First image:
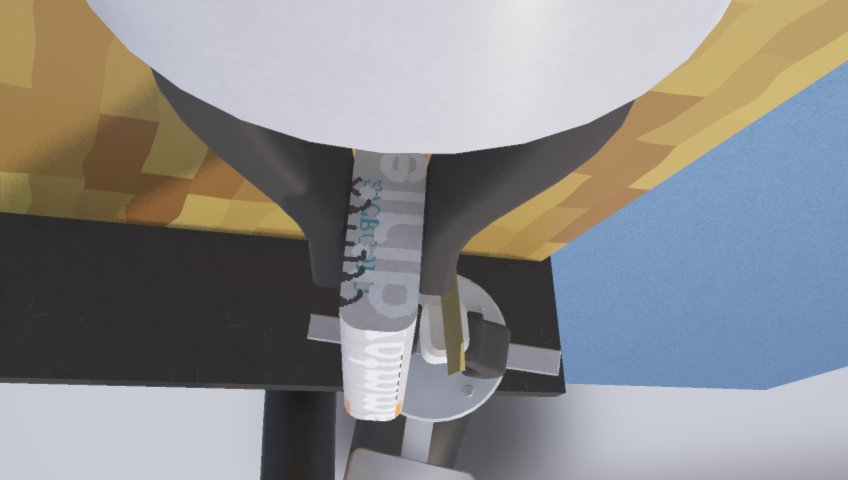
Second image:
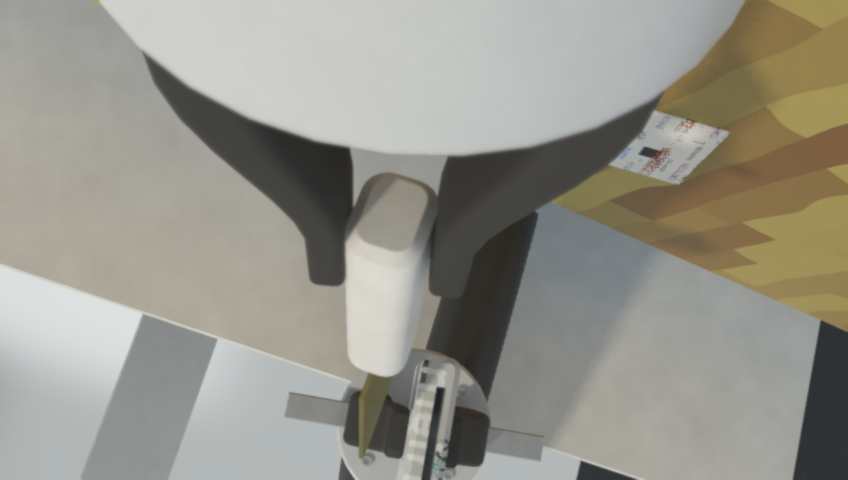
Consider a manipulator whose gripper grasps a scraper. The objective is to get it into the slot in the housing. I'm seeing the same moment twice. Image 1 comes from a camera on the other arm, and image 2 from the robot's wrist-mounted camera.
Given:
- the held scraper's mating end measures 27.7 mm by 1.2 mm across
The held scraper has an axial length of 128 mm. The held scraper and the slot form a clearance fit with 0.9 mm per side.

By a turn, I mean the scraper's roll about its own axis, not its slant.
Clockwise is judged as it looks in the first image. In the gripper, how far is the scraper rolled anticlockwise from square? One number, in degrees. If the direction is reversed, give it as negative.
14

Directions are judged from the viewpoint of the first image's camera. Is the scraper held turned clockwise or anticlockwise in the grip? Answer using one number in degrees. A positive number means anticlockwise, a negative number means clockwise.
14
